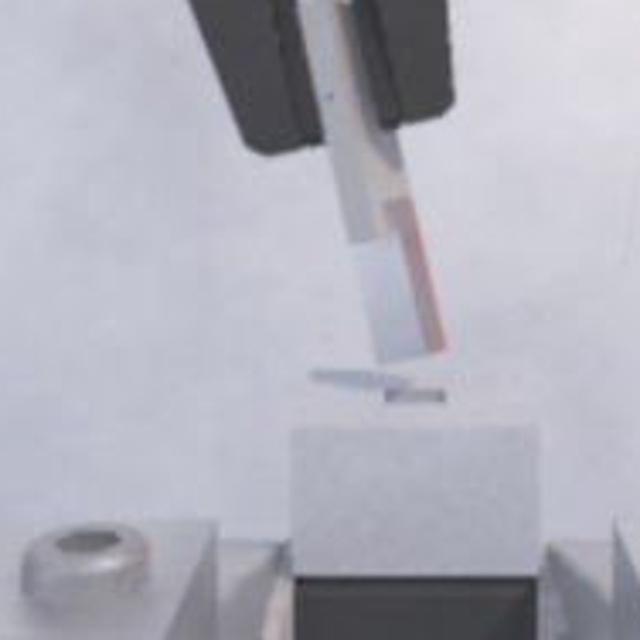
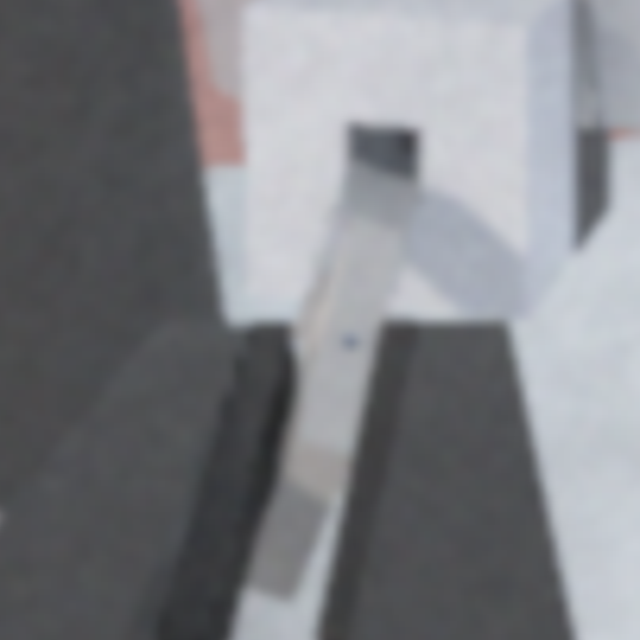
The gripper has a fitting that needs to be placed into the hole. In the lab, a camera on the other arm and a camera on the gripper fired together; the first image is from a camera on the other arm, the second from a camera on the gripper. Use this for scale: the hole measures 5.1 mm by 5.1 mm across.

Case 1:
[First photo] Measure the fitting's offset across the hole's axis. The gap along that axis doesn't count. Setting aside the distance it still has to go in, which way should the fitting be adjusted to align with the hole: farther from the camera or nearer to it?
Nearer
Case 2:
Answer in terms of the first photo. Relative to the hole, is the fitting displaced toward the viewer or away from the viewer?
Away from the viewer
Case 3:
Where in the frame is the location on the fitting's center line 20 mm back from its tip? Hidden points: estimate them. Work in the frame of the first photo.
[361, 130]
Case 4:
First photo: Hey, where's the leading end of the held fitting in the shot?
[412, 358]
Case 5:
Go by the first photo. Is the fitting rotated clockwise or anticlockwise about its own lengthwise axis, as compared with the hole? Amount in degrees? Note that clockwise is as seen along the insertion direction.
Clockwise, 23°
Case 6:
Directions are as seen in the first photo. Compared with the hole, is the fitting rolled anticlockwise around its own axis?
No
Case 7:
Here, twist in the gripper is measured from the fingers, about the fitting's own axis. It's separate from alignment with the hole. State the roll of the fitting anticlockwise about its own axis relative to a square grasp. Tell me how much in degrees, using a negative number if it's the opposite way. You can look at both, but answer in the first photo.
-23
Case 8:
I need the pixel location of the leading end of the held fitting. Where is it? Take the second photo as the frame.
[372, 200]
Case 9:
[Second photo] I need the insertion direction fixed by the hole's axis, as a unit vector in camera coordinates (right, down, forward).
[0.25, -0.15, 0.96]
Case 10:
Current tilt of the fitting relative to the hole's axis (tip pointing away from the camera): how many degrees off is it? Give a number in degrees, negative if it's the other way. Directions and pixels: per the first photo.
-11
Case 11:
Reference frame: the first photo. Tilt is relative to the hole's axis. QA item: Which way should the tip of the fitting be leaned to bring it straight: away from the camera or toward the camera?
The tip should be leaned 11° away from the camera.
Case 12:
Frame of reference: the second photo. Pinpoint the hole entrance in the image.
[383, 163]
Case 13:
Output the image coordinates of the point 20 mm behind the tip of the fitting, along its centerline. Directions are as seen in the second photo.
[328, 385]
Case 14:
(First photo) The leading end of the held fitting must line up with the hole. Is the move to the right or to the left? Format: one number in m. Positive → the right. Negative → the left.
0.0002
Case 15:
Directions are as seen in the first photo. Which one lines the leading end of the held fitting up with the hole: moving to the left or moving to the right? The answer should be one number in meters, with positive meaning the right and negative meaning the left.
0.0002
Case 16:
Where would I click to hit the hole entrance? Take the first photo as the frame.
[415, 395]
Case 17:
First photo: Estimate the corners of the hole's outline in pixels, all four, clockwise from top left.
[385, 388], [444, 388], [446, 403], [384, 403]
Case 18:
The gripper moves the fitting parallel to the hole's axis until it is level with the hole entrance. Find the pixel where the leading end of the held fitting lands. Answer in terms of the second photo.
[387, 187]
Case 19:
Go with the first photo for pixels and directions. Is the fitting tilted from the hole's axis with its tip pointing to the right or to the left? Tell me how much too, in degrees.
Right, 13°
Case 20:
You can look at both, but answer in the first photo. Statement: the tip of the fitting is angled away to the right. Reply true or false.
true
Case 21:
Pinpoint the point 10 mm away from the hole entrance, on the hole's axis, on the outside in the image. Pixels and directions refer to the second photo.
[326, 212]
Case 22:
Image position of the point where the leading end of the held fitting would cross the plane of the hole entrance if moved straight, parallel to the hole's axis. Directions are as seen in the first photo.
[412, 390]
